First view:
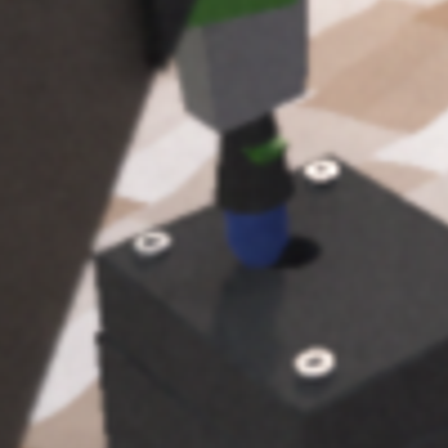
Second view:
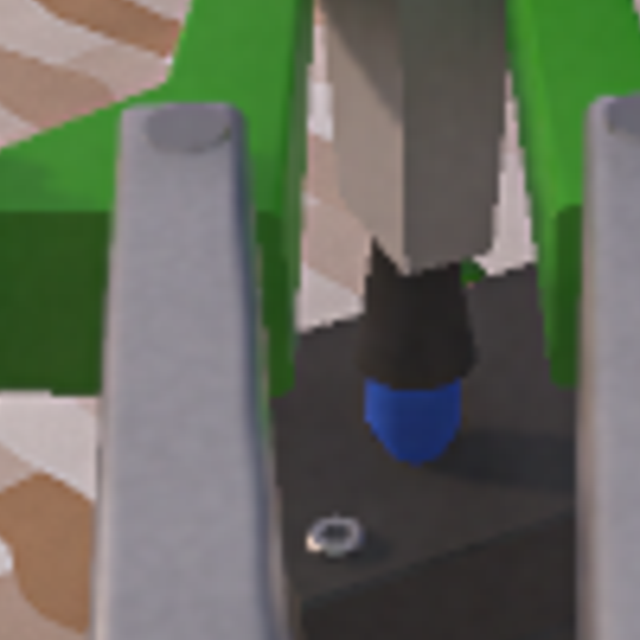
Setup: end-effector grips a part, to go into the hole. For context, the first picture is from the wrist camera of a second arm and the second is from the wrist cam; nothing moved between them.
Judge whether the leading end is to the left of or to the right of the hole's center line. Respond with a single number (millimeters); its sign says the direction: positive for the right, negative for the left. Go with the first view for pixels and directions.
-3.8
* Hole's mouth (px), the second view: [416, 422]
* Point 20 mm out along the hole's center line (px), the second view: [400, 222]
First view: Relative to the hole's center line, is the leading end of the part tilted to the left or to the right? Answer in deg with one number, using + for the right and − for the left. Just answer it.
+1
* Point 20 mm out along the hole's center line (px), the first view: [281, 109]
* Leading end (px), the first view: [260, 255]
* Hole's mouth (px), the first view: [290, 252]
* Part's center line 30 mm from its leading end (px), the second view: [413, 134]
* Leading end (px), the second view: [415, 445]
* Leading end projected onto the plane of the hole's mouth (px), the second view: [415, 448]
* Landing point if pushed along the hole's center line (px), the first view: [260, 257]
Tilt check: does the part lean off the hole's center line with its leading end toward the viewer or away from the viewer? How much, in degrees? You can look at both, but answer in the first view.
Away, 4°
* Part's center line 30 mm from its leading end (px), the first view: [241, 45]
